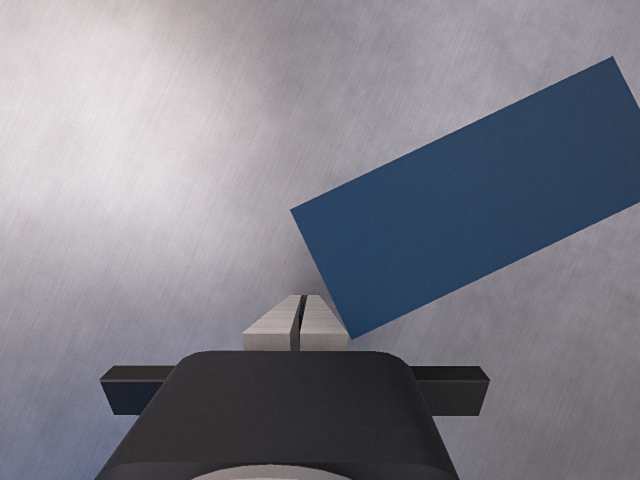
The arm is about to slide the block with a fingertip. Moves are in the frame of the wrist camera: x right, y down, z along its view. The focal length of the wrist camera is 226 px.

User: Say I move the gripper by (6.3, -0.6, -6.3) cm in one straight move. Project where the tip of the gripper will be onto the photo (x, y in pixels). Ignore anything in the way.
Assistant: (554, 360)

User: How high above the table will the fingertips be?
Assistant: 7.6 cm

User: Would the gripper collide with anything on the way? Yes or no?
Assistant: Yes

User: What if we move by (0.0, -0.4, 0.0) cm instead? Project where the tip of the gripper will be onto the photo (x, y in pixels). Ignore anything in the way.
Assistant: (304, 299)
